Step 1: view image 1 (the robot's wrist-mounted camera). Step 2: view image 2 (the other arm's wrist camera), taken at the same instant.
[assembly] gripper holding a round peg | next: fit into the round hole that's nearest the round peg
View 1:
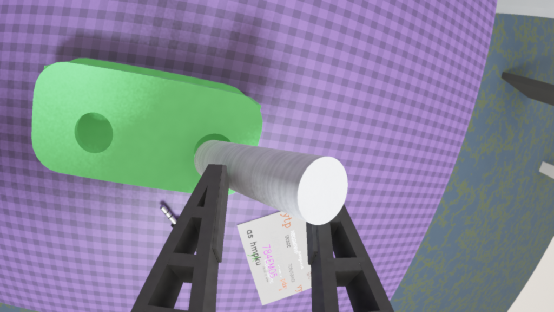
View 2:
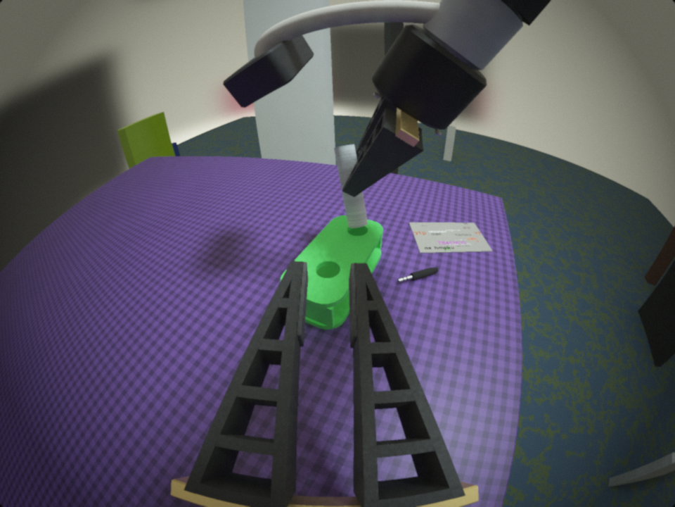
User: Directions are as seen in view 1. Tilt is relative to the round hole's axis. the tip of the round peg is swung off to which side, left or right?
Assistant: left
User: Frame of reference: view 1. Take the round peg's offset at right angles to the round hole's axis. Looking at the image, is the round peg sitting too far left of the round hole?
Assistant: Yes
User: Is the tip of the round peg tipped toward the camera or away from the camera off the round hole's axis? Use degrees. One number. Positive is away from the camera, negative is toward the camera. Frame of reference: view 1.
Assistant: 8
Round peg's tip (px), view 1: (212, 159)
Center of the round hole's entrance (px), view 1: (213, 153)
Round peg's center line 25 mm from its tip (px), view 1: (239, 167)
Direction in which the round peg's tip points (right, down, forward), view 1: [-0.58, -0.10, 0.81]
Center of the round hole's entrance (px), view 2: (357, 229)
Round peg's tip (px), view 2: (358, 224)
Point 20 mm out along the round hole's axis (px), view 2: (357, 210)
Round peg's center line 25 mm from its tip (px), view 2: (353, 197)
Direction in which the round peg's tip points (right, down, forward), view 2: [0.18, 0.92, 0.33]
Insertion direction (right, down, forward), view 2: [0.03, 0.76, 0.65]
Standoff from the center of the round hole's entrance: 6.3 mm
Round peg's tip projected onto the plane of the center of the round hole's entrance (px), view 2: (357, 230)
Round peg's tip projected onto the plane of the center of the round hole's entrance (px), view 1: (211, 154)
